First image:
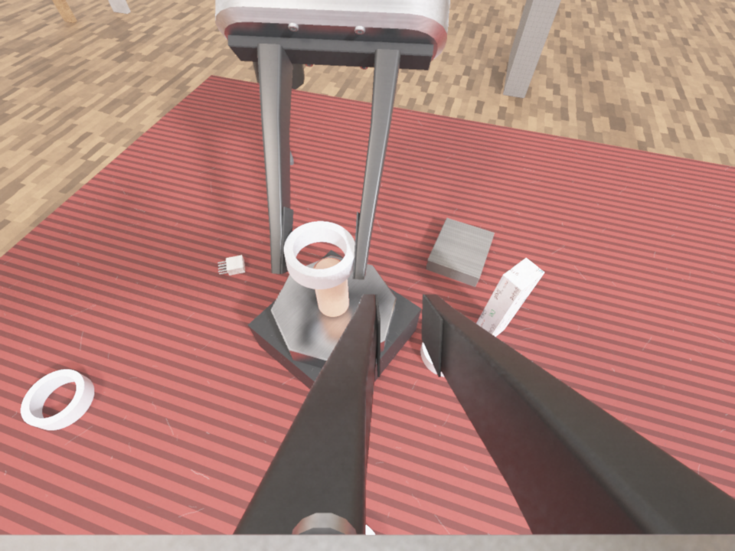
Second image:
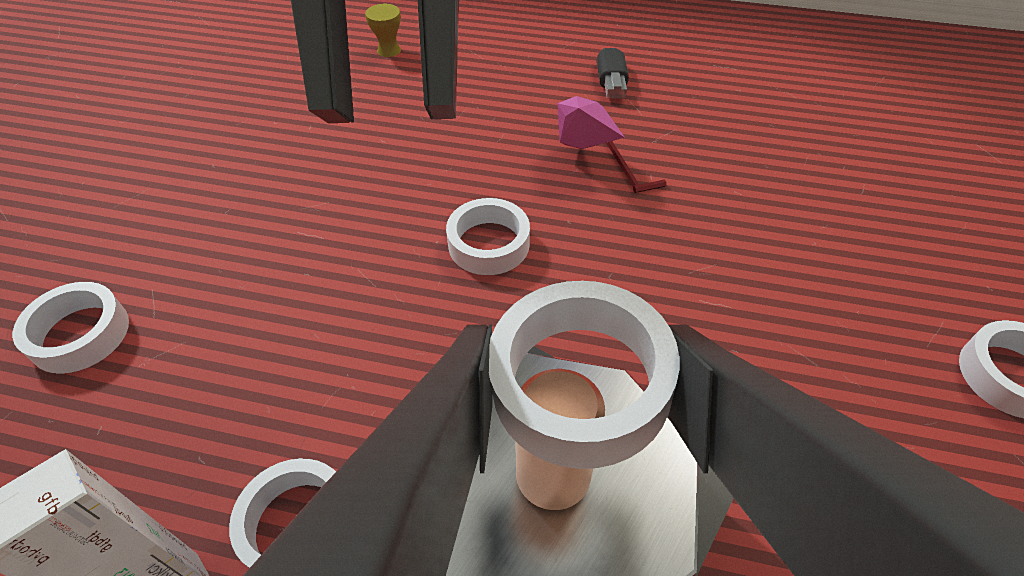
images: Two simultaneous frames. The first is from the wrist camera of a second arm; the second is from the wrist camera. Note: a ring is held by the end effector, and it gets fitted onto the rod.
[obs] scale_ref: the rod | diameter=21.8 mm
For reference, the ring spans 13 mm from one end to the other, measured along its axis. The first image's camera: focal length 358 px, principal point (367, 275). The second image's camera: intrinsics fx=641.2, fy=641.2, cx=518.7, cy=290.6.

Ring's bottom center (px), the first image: (321, 261)
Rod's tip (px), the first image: (329, 269)
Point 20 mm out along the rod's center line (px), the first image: (326, 248)
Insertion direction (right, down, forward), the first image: [-0.01, 0.58, 0.82]
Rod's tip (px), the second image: (560, 402)
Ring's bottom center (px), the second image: (581, 384)
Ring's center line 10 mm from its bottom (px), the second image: (581, 361)
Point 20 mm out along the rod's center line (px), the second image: (565, 357)
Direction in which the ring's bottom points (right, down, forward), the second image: [0.06, 0.63, 0.77]
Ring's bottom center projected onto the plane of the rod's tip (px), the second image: (578, 402)
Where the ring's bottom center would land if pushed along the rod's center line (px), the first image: (322, 269)
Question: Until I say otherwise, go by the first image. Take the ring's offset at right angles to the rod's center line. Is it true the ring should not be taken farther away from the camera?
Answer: Yes
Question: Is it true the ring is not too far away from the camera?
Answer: No
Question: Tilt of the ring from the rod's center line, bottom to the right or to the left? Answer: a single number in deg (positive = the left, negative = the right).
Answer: 3
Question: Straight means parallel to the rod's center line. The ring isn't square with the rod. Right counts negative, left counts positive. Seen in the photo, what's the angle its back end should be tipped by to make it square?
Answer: 3°
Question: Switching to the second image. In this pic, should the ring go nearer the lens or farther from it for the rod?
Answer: Nearer
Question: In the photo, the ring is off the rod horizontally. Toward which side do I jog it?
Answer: The left side
